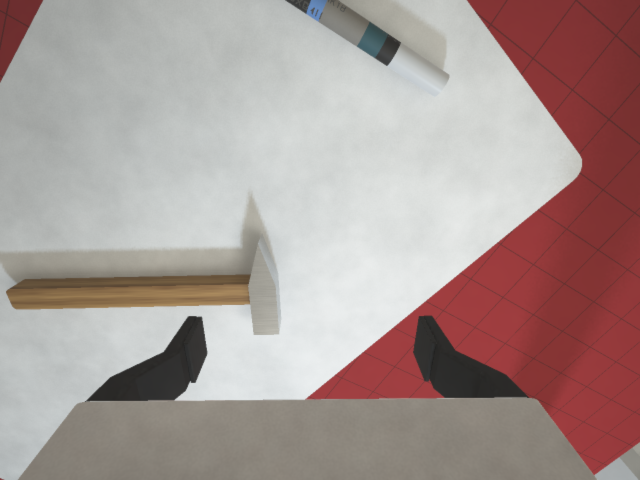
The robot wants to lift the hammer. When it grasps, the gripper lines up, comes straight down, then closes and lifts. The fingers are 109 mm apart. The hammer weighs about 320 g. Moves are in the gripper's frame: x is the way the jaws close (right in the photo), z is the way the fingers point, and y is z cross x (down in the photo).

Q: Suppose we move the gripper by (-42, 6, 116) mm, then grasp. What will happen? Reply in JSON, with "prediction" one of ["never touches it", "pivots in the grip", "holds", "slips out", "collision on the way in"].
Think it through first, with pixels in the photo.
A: Open fingertips: (196, 250) and (326, 250)
Their height above the table: 5 mm
Way in: clear.
The fingers overlap it by 17 mm from their tips.
Width at the pads: 14 mm
Once gripped, the pads press on it about 15° from head-on.
Weight: about 320 g
Center of mass: (247, 293), 41 mm horizontally from the middle of where it's gripped
The pads can hold that.
Answer: {"prediction": "holds"}

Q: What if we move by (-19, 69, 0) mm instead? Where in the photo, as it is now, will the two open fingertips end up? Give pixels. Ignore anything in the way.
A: (187, 429) and (370, 427)

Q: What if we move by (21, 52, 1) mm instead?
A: (253, 406) and (439, 404)
